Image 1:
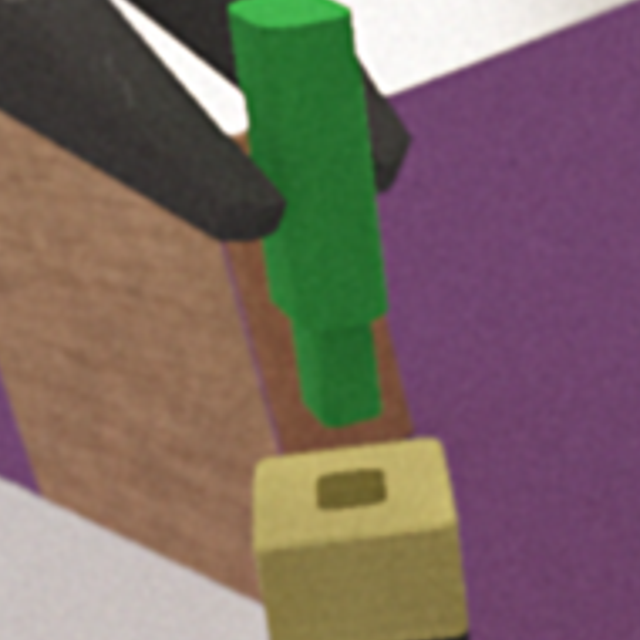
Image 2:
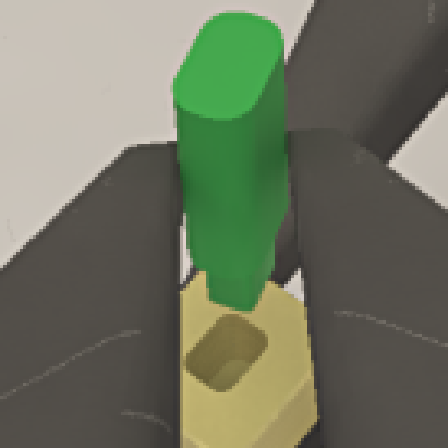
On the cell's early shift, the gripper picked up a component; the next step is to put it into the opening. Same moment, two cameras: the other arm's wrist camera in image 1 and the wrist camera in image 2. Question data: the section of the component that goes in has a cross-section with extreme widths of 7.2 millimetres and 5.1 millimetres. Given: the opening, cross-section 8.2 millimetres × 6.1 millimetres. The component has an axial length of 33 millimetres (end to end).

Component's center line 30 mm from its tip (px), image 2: (229, 84)
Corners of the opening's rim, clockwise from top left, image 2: (228, 307), (275, 339), (223, 398), (177, 365)

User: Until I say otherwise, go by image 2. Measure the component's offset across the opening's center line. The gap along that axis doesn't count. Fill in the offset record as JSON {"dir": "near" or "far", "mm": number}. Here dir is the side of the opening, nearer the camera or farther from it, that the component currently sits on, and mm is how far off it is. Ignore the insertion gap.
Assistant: {"dir": "far", "mm": 2.7}

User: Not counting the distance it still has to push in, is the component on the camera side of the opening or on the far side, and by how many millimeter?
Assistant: On the far side, 2.7 mm.

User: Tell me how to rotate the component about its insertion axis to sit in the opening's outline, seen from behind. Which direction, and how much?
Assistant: Clockwise, 18 degrees

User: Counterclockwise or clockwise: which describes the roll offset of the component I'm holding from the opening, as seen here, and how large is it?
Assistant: Counterclockwise, 18°.
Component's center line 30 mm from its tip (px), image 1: (295, 45)
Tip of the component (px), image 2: (241, 280)
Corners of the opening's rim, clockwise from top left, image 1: (314, 474), (384, 465), (389, 503), (316, 512)
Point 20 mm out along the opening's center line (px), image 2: (212, 242)

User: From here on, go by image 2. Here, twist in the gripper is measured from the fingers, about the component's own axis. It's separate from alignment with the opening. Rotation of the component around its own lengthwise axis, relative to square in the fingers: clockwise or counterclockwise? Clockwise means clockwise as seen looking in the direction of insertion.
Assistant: Clockwise
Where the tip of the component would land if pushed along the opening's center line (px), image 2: (246, 325)
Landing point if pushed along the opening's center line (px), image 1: (355, 505)
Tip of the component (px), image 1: (342, 408)
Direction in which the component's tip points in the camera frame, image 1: [0.10, 0.90, 0.42]
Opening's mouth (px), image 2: (226, 352)
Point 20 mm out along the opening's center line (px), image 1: (321, 264)
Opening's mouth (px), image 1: (351, 488)
